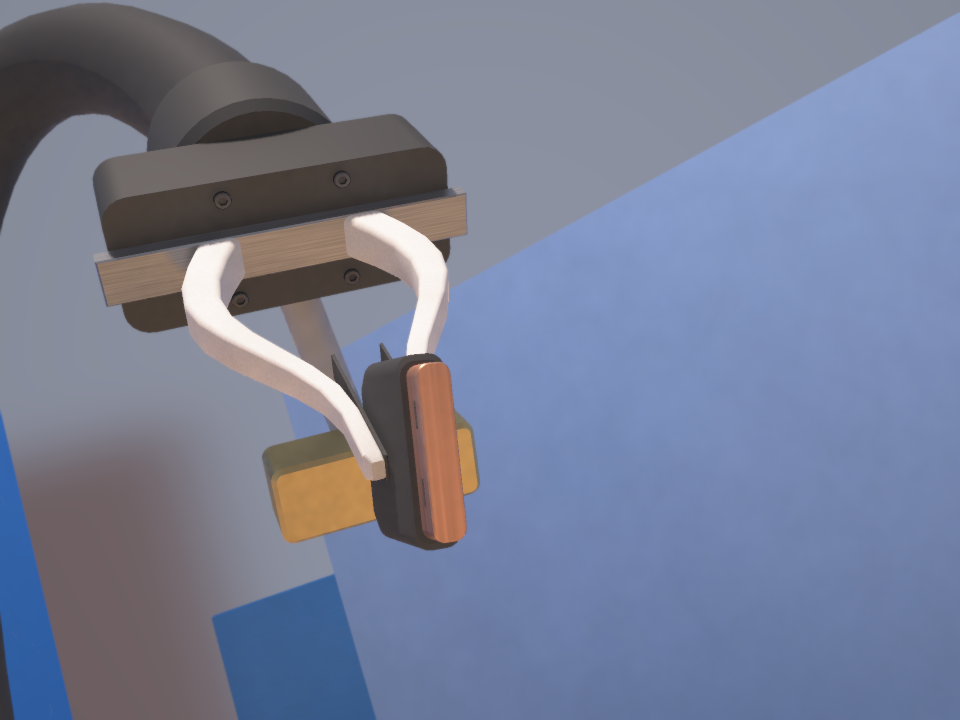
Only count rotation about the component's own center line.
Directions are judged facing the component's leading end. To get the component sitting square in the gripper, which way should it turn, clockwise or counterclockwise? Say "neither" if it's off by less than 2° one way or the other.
counterclockwise
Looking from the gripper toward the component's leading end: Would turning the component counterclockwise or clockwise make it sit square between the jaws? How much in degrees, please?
clockwise, 8°
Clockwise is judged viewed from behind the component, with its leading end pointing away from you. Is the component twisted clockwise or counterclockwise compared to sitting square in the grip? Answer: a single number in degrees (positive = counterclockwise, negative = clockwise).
8
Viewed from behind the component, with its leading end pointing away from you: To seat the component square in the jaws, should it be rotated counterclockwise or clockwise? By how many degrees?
clockwise, 8°
